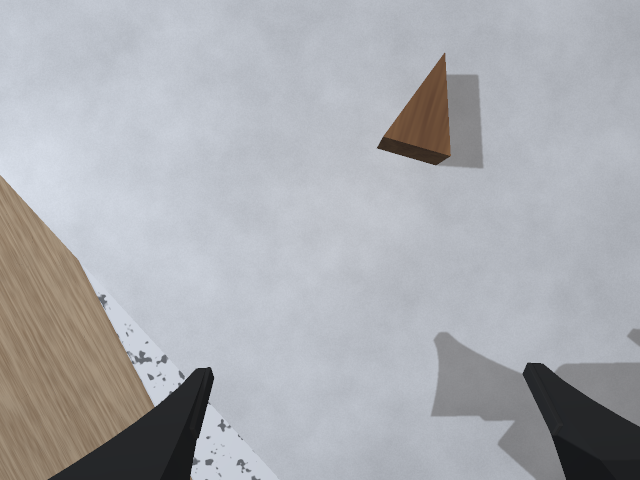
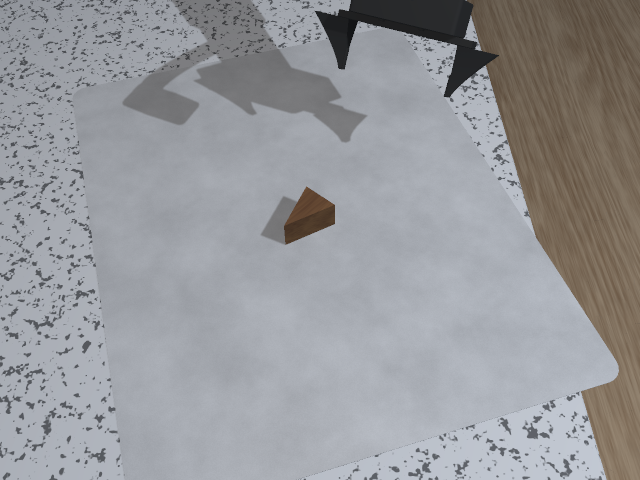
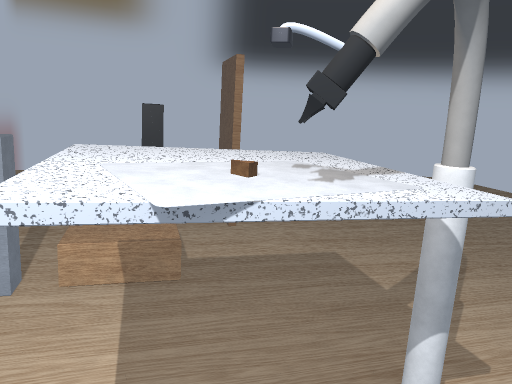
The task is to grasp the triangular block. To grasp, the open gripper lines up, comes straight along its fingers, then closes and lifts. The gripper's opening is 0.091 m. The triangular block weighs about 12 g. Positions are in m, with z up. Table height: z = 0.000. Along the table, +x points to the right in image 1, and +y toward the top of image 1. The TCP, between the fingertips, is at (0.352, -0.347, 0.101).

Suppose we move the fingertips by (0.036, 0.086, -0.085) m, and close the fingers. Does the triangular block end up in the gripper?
Yes.

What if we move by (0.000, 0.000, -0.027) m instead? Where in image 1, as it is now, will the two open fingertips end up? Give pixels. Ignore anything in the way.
(235, 345) and (486, 341)

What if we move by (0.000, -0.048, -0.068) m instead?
(256, 421) and (450, 419)
